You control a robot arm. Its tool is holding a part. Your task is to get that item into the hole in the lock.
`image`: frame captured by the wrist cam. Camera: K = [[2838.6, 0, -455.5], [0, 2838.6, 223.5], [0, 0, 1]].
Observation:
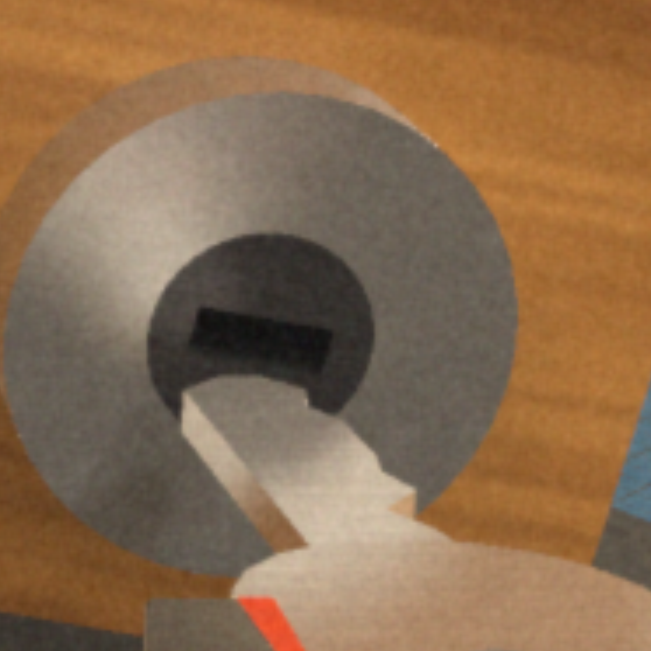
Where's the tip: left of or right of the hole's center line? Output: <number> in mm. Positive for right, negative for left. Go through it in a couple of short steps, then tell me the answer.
Tip at [237, 396], hole at [260, 341]
Gap along the axis ≈ 3.7 mm
Pushed straight in, it lands at [223, 375]
Its miss has a component of 33.7 px left
Scale that way ≈ 16.08 px/mm
Offset = 33.7 / 16.08 = 2.1 mm
So: -2.1
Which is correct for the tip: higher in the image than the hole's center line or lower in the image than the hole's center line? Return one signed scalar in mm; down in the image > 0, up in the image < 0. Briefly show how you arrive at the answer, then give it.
Tip at [237, 396], hole at [260, 341]
Gap along the axis ≈ 3.7 mm
Pushed straight in, it lands at [223, 375]
Its miss has a component of 34.6 px down in the image
Scale that way ≈ 15.21 px/mm
Offset = 34.6 / 15.21 = 2.3 mm
So: 2.3
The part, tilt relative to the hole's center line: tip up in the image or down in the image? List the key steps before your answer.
Tip at [237, 396]
30 mm back along its center line: [387, 568]
If it were straight, that would be at [375, 601]
The difference has a component of 32.4 px up in the image
At about 18.17 px/mm, that's 32.4 / 18.17 = 1.8 mm
Its rear end leans asin(1.8 / 30) = 3° that way, so its tip points down in the image
So: Down
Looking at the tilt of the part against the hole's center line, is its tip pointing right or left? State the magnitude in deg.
Left, 1 degree
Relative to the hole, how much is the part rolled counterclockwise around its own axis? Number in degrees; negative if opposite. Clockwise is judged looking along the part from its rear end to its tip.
11
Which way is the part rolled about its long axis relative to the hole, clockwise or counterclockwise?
Counterclockwise
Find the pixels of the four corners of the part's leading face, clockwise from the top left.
[218, 376], [258, 375], [256, 416], [216, 416]
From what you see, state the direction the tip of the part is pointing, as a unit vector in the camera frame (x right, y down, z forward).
[-0.02, -0.23, 0.97]
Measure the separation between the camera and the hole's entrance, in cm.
18.2 cm
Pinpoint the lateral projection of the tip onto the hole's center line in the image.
[274, 361]
